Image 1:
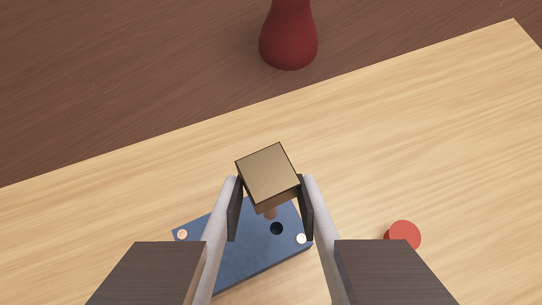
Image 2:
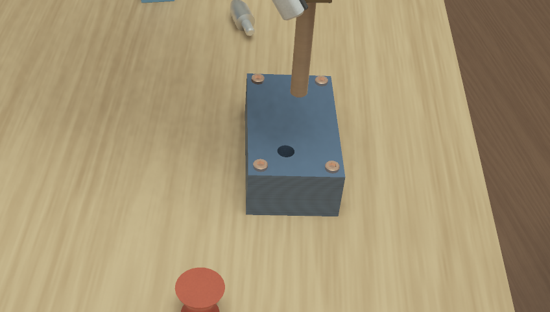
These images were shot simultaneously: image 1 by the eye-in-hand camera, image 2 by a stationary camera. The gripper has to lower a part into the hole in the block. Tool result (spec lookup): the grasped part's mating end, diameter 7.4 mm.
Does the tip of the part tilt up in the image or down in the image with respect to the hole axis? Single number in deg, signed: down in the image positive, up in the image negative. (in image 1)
-1
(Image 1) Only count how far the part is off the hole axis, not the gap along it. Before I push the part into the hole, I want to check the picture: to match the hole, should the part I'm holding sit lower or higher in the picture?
lower
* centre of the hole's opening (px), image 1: (276, 228)
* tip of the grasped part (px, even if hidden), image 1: (270, 213)
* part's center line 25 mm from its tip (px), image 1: (269, 201)
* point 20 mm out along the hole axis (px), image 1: (277, 221)
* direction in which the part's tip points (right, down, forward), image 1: [0.01, 0.38, 0.93]
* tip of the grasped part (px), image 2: (298, 93)
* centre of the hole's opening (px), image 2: (285, 151)
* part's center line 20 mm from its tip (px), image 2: (302, 55)
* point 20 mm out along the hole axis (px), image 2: (289, 117)
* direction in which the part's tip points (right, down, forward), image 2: [-0.05, 0.74, 0.68]
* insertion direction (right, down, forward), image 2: [-0.06, 0.72, 0.69]
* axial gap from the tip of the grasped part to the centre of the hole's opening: 31.7 mm
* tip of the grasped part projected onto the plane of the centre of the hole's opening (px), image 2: (292, 147)
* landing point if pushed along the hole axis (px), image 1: (270, 225)
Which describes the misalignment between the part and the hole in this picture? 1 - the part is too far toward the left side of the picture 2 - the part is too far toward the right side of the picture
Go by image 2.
2
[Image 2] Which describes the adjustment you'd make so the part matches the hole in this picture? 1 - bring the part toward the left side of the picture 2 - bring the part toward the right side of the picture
1
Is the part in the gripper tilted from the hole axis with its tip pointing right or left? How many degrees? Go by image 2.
1° right
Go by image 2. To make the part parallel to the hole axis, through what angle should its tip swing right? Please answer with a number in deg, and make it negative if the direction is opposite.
-1
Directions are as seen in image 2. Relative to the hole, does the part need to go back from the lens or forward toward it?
Forward toward the lens, 3.0 mm.
